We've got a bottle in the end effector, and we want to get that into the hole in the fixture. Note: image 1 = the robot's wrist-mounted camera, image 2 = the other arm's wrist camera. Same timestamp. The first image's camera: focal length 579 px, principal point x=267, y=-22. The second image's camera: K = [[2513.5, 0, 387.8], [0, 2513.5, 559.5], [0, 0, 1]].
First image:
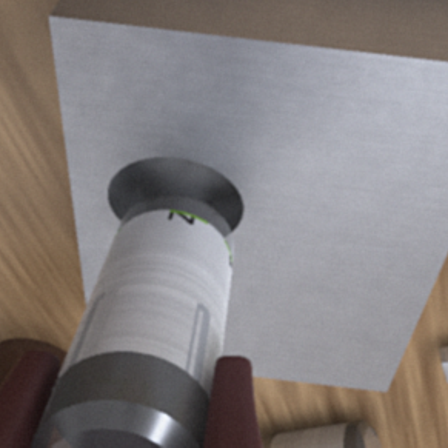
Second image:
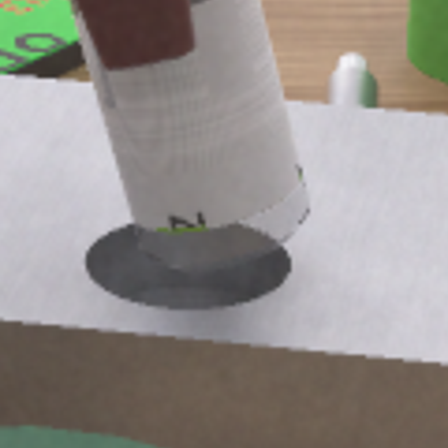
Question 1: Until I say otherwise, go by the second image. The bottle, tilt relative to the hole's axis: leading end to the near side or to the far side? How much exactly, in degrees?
Near side, 3°
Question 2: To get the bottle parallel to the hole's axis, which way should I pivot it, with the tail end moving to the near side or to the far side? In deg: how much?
Near side, 3°
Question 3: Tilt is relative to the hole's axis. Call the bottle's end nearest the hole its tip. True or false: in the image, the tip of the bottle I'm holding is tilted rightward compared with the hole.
True
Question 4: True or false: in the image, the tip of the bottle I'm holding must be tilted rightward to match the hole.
False
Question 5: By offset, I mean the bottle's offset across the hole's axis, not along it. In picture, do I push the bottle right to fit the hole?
No
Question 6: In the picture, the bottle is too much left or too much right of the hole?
Too much right
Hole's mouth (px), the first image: x=175, y=204
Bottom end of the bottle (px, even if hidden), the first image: x=177, y=236
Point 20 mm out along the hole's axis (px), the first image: x=151, y=306
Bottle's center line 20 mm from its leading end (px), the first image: x=154, y=324
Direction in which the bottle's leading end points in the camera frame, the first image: [0.03, -0.29, 0.96]
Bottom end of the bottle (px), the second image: x=229, y=237
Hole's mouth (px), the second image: x=188, y=261
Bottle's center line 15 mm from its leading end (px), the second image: x=200, y=131
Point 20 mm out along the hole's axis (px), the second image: x=188, y=119
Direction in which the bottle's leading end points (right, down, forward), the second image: [0.21, 0.83, 0.51]
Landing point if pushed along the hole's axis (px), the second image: x=228, y=261
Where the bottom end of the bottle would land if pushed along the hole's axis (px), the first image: x=180, y=221
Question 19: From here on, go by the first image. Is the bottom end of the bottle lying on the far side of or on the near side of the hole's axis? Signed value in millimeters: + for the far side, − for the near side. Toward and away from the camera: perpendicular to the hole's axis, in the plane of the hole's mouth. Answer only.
5.0
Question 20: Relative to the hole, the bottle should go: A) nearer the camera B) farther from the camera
A
